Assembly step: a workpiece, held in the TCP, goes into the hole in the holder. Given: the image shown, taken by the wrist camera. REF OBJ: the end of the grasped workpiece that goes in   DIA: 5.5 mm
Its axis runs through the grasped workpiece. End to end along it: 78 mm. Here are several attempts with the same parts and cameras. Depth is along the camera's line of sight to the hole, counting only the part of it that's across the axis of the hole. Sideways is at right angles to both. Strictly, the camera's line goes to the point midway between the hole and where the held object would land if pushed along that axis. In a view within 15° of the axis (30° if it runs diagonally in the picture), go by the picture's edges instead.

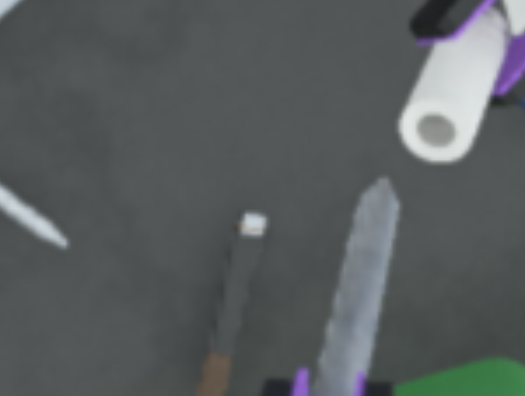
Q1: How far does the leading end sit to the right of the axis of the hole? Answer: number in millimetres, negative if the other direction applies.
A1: -4

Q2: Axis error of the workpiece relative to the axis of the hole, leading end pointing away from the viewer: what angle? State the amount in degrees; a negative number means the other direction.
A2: 11

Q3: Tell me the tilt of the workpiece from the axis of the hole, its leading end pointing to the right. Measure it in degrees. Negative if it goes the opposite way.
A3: -6

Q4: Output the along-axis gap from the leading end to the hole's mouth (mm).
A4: 18 mm

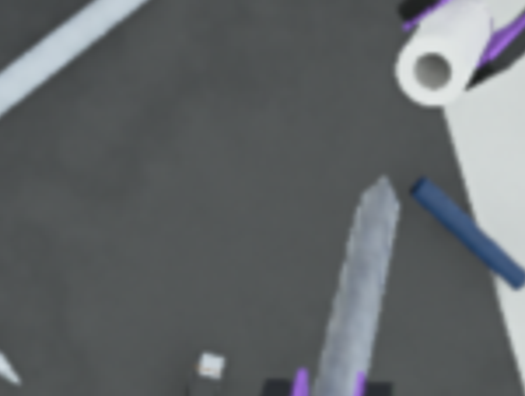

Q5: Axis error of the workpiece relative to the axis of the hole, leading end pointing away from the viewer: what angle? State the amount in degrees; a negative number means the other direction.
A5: -3

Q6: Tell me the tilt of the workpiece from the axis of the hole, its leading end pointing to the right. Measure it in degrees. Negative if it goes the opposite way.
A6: -8

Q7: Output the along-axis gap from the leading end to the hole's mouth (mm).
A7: 26 mm

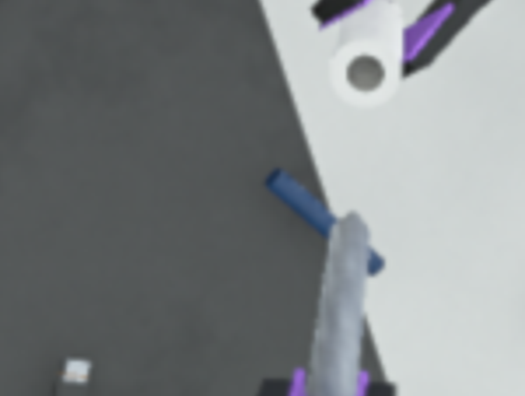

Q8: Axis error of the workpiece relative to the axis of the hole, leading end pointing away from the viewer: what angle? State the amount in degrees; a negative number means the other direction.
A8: 0

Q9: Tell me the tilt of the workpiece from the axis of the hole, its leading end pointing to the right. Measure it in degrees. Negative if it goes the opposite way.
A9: 0

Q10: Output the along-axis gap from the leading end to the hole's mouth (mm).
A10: 29 mm

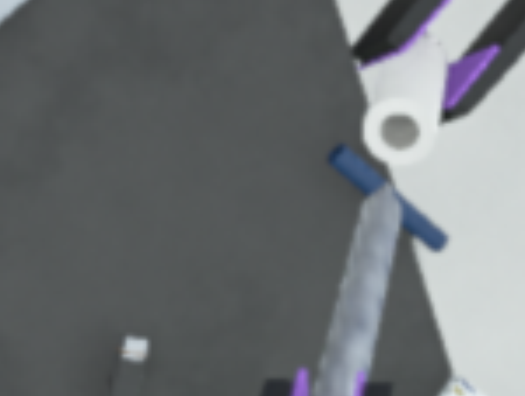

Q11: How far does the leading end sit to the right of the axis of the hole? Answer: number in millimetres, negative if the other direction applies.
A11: 0

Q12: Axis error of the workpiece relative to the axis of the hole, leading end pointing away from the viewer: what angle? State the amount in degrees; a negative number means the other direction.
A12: 0

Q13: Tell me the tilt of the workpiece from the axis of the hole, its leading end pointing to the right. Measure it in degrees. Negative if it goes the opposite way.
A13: 0

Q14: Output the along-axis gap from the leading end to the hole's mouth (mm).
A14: 19 mm

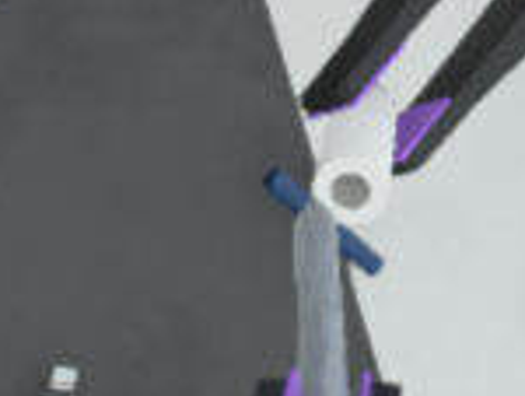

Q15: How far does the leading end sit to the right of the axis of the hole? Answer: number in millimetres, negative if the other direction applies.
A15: -5

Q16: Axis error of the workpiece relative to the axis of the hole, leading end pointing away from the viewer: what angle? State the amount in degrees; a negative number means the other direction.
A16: 4

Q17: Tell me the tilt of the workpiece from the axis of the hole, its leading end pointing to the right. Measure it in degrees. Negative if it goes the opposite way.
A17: -6

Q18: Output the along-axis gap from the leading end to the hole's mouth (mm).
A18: 10 mm

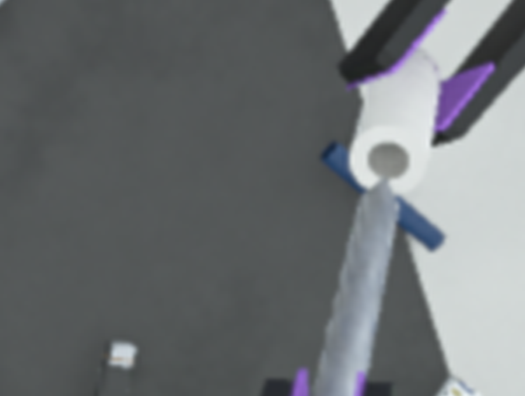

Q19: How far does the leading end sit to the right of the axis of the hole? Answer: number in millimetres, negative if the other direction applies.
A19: 0

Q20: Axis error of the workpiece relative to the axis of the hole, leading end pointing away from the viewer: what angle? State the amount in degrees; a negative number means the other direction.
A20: 0

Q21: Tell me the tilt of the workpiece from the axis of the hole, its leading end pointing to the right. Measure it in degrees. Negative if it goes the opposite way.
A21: 0

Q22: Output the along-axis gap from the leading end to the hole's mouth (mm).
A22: 6 mm

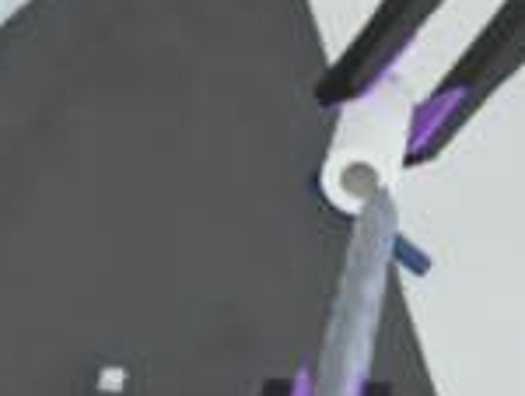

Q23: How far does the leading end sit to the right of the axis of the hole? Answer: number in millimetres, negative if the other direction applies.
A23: 4

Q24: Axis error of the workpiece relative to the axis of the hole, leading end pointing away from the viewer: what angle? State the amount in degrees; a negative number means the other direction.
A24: 0

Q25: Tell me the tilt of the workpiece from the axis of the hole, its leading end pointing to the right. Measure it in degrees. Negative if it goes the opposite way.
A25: 0

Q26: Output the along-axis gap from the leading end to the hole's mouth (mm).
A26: 10 mm

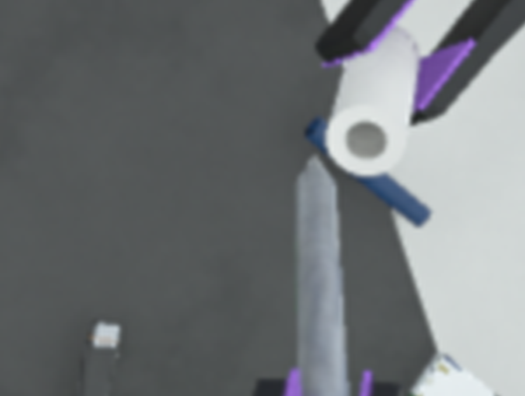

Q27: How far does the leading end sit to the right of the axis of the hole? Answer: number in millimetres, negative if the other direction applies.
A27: -6

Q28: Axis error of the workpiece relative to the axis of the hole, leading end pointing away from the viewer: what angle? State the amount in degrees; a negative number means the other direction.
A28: 0

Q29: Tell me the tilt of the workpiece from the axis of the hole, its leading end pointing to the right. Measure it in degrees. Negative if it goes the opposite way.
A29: -9

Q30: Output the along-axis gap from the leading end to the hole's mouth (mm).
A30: 5 mm
